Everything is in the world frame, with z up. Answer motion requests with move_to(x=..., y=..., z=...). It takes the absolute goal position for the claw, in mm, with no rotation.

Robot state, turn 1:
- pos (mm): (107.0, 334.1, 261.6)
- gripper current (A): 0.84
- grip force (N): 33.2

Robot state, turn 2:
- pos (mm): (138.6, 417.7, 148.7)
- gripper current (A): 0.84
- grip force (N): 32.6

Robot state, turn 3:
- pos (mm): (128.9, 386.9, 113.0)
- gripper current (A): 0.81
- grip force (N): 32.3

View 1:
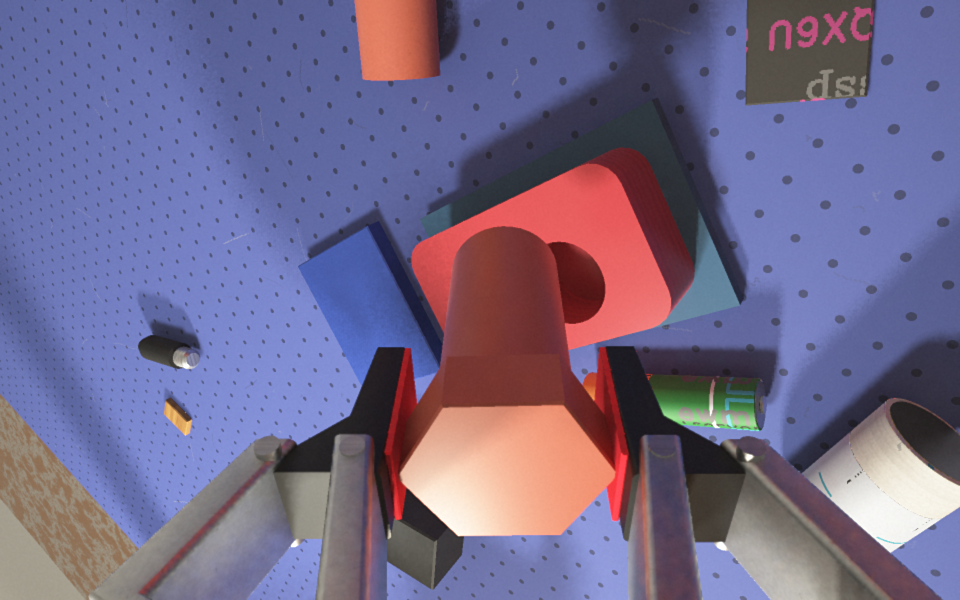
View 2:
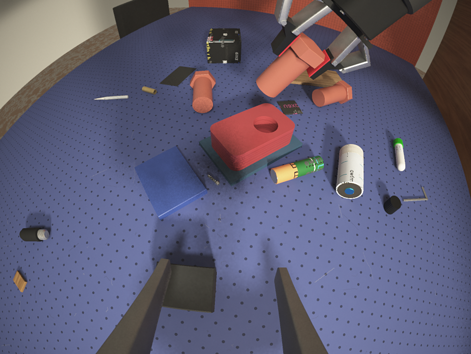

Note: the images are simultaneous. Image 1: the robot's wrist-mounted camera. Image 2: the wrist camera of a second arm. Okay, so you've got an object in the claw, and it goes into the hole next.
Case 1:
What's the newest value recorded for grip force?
32.3 N
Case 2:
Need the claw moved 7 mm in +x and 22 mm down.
move_to(x=135.9, y=386.9, z=91.0)
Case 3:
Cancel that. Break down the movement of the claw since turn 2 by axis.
(-9.7, -30.8, -35.7)
